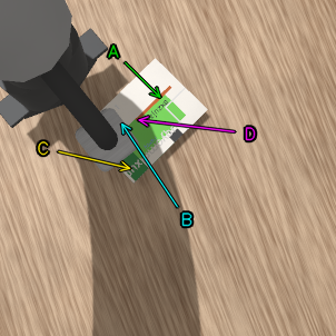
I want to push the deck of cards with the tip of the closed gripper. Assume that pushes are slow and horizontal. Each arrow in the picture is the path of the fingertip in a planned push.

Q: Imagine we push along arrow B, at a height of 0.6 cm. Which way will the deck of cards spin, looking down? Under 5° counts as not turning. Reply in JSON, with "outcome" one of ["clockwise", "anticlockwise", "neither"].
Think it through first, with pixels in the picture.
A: The push goes from (177, 206) to (122, 124).
In the picture, it goes mostly up.
The center of mass is at (144, 121).
The push's line passes left of the center of mass.
Pushing up, left of the center of mass, turns it clockwise.
Answer: {"outcome": "clockwise"}
